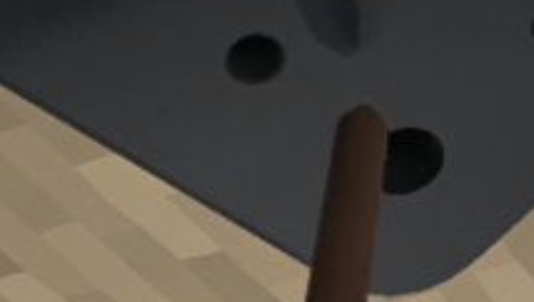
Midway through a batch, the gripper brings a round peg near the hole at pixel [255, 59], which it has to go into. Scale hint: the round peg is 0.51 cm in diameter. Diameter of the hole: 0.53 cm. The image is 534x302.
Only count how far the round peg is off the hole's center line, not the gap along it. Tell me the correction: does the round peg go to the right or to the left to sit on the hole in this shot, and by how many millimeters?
To the left, 8.9 millimeters
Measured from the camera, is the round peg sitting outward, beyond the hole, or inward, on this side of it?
Outward
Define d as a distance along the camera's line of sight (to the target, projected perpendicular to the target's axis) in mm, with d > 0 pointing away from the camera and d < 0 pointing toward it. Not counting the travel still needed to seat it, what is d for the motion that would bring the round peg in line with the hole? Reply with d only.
-6.6
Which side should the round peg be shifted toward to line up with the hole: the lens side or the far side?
the lens side
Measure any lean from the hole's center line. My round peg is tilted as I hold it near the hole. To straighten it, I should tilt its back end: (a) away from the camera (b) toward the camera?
a
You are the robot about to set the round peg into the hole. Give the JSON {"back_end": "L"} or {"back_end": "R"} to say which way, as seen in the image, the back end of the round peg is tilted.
{"back_end": "L"}
